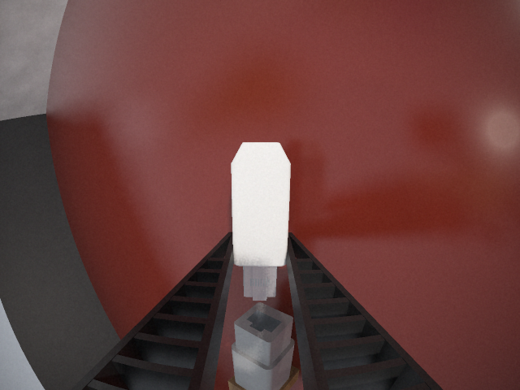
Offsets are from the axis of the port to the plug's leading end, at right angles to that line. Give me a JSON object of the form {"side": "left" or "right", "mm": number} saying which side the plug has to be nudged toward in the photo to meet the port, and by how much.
{"side": "right", "mm": 1.9}

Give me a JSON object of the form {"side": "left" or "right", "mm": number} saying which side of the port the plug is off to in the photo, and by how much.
{"side": "left", "mm": 1.9}

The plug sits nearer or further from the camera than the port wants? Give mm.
Further, 1.1 mm.

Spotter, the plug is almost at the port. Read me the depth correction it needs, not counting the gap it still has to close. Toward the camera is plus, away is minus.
+1.1 mm

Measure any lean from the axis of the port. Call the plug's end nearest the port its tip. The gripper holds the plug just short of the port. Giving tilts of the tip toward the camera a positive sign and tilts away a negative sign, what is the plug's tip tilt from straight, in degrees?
+3°

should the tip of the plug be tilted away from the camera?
yes

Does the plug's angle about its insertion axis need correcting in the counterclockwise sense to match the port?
No.

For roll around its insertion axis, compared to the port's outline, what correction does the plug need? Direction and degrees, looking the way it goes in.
Clockwise 36°

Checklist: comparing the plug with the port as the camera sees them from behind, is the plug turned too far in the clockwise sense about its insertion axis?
No
